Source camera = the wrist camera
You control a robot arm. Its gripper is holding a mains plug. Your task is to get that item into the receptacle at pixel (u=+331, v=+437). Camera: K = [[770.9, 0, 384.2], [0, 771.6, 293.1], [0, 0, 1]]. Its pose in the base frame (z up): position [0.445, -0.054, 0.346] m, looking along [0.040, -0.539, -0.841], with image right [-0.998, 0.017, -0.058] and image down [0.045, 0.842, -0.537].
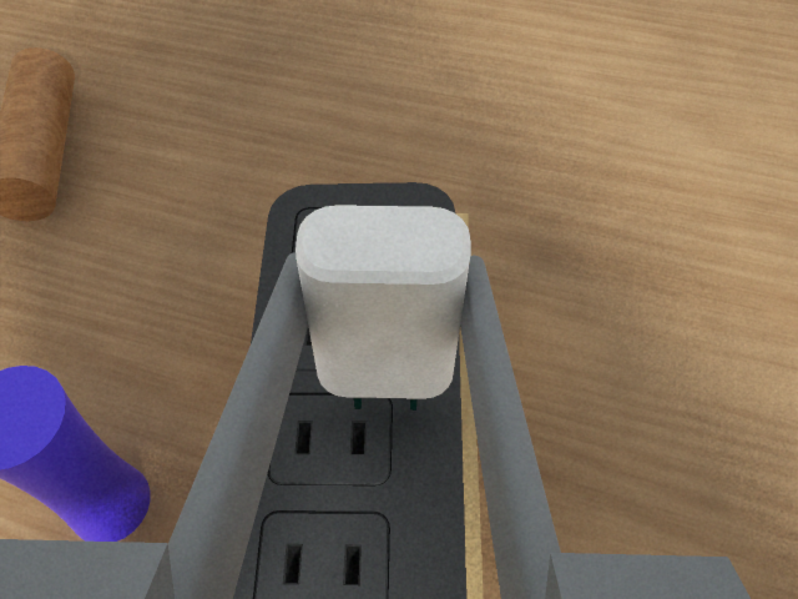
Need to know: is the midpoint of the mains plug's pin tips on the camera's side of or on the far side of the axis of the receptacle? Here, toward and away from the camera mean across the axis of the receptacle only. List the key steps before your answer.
Bottom at [385, 397], receptacle at [331, 437]
Gap along the axis ≈ 3.6 mm
Pushed straight in, it lands at [386, 404]
Its miss has a component of 20.3 px away from the camera
Scale that way ≈ 3.97 px/mm
Offset = 20.3 / 3.97 = 5.1 mm
So: Far side
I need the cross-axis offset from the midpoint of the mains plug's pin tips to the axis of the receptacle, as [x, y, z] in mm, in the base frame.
[13.0, 7.8, 0.0]
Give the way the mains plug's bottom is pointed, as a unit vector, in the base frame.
[0.05, 0.00, -1.00]
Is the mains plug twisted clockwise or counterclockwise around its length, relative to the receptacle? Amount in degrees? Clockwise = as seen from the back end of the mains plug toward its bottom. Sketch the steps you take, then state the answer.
Across its bottom, its midline runs from [355, 397] to [416, 398]
Matched to the receptacle, that would run from [355, 397] to [416, 398]
So it's rolled about 0°
So: 0°
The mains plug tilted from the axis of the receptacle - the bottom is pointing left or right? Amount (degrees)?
Left, 3°
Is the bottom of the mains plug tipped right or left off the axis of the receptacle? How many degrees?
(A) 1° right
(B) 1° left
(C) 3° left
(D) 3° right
C
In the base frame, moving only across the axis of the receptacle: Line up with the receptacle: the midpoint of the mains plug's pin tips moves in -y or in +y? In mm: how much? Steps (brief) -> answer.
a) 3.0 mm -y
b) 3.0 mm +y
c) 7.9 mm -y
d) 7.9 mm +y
Move right ≈ -14.3 mm, along [-0.98, -0.20, 0.00]
Move away from the camera ≈ -5.1 mm, along [0.20, -0.98, 0.00]
y: -14.3 × -0.2 + -5.1 × -0.98 = 7.9 mm
So: d
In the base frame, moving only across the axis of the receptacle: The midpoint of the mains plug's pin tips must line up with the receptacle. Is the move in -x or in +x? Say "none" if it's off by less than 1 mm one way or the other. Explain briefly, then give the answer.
Move right ≈ -14.3 mm, along [-0.98, -0.20, 0.00]
Move away from the camera ≈ -5.1 mm, along [0.20, -0.98, 0.00]
x: -14.3 × -0.98 + -5.1 × 0.2 = 13.0 mm
So: +x
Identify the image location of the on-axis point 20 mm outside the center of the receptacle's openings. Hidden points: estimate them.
[320, 401]
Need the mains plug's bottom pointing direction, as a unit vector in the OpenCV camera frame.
[0.01, 0.54, 0.84]
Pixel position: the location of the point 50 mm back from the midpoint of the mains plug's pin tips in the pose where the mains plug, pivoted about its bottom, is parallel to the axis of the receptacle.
[370, 278]
